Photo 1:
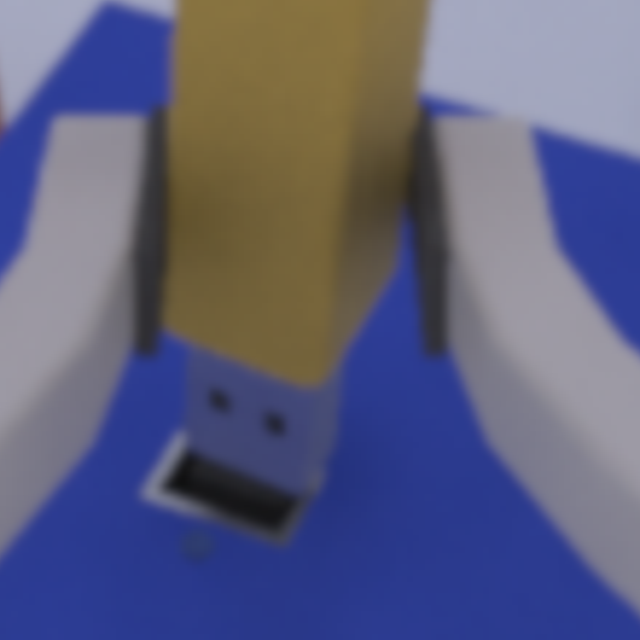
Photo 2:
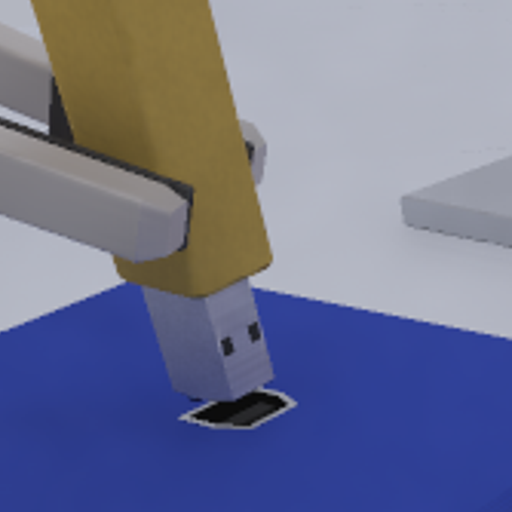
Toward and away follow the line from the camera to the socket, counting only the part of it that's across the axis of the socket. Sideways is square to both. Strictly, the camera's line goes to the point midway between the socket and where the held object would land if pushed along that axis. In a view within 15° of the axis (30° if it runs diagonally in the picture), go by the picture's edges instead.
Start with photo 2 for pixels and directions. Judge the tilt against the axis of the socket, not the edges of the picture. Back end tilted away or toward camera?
toward
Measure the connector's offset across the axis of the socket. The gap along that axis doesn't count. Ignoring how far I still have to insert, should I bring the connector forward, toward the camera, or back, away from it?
I should bring it back.
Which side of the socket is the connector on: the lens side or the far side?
the lens side
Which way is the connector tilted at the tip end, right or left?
Right
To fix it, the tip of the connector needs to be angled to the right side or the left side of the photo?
It needs to be angled to the left side.
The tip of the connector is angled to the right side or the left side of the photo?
It is angled to the right side.
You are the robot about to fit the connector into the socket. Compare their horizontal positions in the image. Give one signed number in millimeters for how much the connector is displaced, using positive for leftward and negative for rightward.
+0.8 mm
